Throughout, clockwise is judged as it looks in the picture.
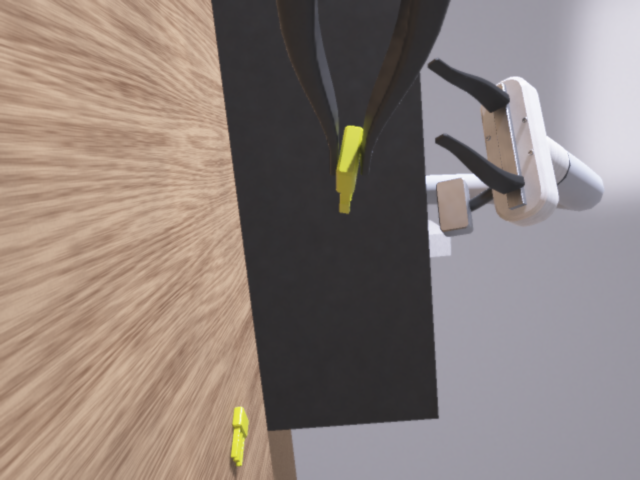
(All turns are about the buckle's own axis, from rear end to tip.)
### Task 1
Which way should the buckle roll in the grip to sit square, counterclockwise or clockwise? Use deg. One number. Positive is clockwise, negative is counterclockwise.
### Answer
-9

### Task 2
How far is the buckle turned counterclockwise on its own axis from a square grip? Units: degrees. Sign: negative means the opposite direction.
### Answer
-9
